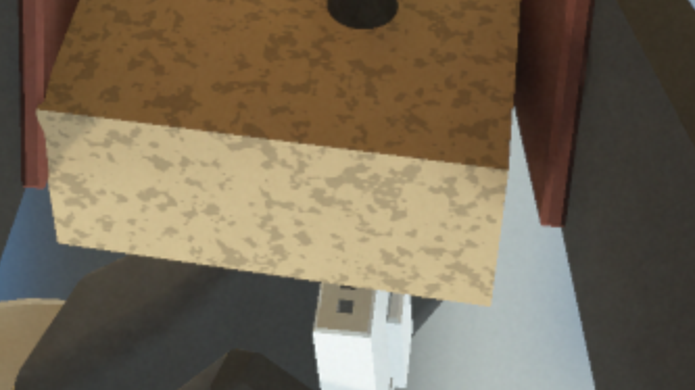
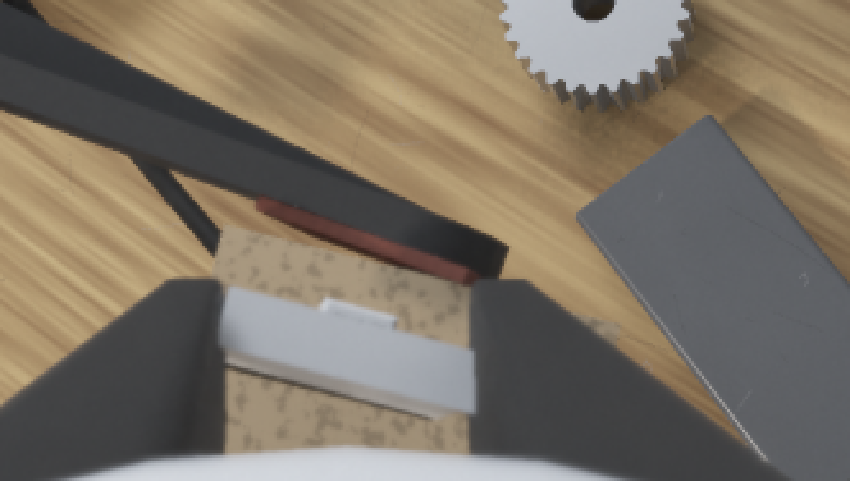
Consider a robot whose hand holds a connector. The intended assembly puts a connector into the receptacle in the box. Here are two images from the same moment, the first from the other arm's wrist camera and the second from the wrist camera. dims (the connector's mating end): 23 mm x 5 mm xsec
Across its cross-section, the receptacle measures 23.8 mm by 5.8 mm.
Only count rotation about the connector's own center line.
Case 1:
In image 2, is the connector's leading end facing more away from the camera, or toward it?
Away
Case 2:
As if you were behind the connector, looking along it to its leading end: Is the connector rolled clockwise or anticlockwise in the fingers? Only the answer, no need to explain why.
Clockwise
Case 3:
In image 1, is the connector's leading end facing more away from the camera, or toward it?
Toward
